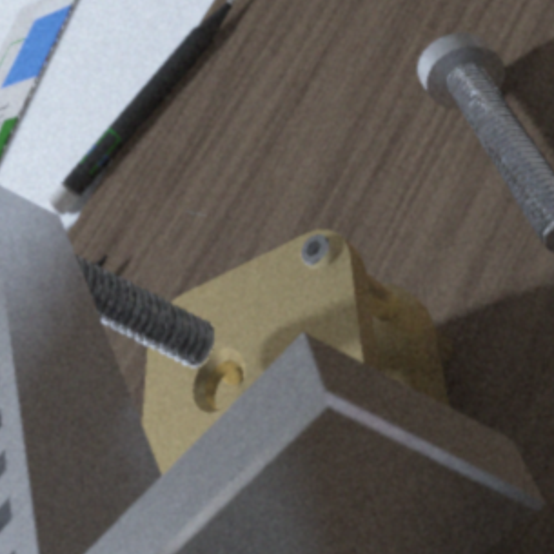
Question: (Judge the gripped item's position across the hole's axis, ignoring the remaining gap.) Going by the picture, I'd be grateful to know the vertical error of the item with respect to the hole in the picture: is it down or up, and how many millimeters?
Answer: Up, 2.9 mm
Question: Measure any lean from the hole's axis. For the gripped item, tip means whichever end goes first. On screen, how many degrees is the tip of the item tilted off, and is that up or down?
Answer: 8°, up
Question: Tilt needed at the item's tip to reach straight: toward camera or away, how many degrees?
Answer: Away, 6°
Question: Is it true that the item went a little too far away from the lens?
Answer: No
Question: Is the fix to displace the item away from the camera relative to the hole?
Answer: Yes
